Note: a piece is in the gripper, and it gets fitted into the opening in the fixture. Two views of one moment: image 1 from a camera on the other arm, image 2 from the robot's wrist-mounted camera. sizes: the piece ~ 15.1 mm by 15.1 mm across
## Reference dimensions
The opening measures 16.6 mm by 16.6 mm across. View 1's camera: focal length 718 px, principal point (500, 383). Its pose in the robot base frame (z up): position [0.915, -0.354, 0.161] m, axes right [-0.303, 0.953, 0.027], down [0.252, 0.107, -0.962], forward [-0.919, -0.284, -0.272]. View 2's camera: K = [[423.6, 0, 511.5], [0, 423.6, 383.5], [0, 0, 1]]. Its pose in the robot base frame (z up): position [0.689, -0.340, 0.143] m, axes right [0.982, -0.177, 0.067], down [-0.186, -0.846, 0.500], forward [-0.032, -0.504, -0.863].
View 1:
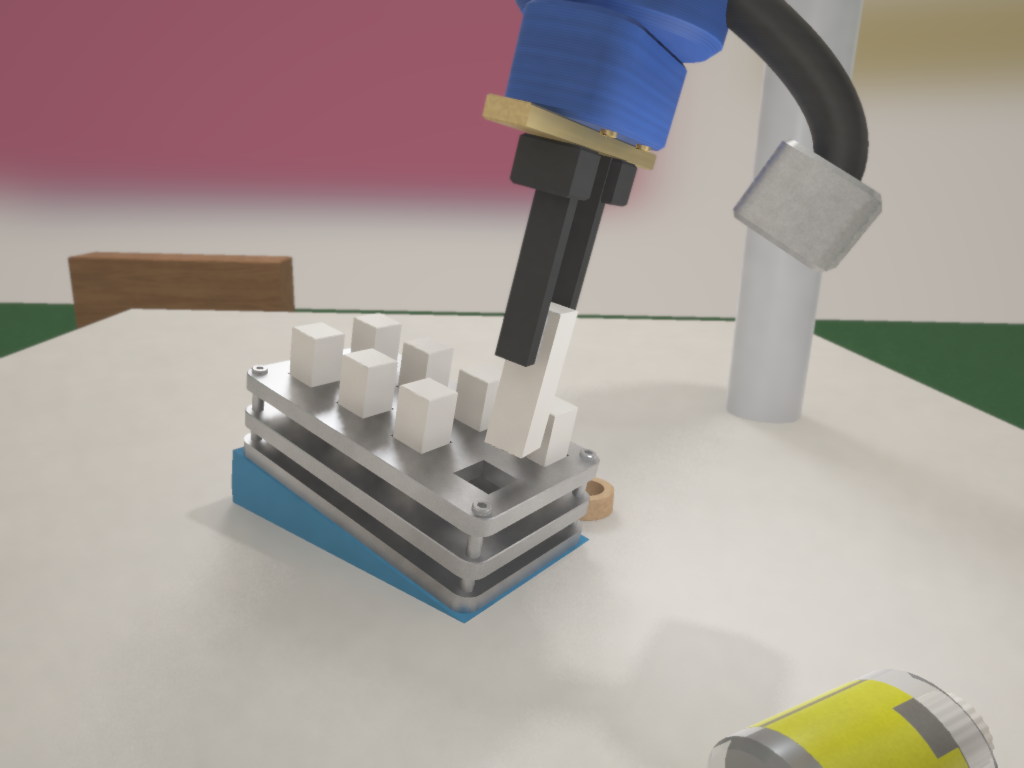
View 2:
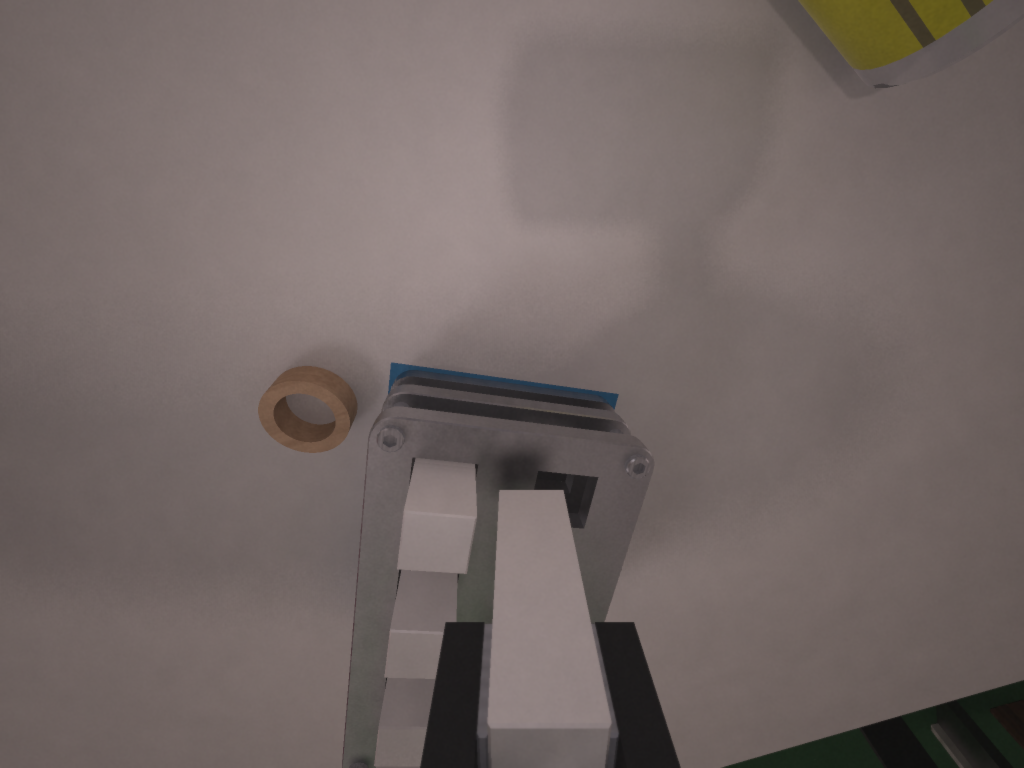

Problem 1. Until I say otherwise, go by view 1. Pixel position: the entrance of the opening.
(485, 476)

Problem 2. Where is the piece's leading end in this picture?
(512, 445)

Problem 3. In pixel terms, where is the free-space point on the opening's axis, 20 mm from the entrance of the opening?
(495, 426)

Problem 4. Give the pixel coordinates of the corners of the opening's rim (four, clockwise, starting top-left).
(452, 473), (483, 459), (518, 479), (488, 494)

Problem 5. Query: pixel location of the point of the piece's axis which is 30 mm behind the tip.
(533, 367)

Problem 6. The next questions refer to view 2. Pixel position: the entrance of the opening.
(561, 500)

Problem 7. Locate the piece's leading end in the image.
(530, 515)

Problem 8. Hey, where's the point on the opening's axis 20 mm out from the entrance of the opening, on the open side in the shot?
(580, 553)

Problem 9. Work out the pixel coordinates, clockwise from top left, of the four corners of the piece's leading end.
(499, 488), (563, 488), (560, 541), (499, 541)

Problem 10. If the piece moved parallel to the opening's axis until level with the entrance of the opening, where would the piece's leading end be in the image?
(525, 492)

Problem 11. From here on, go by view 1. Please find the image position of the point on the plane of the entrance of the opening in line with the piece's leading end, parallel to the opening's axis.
(507, 469)

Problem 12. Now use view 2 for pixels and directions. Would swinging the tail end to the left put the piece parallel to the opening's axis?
No

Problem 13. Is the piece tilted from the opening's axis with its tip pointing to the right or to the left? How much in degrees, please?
Right, 5.4°

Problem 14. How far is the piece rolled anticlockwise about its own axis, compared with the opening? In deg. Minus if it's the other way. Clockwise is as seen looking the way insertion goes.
10.2

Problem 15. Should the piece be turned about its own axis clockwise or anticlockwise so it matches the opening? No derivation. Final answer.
Clockwise

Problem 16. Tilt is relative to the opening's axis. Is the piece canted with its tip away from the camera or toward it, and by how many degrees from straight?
Tip away from the camera, 2.5°

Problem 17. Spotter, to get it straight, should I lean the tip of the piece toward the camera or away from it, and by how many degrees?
Toward the camera, 2.5°

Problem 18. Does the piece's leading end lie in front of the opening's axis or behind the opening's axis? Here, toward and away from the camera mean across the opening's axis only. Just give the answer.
In front

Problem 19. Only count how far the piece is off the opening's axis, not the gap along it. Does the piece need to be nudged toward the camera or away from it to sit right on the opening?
Away from it

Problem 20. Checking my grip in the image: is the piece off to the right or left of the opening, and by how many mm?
Left, 9 mm

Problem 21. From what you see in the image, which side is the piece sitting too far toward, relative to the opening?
The left

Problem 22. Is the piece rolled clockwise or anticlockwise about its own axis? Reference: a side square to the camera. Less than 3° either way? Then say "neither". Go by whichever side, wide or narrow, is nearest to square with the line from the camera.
Clockwise

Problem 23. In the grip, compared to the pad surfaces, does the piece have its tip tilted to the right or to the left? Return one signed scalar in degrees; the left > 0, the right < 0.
0.0
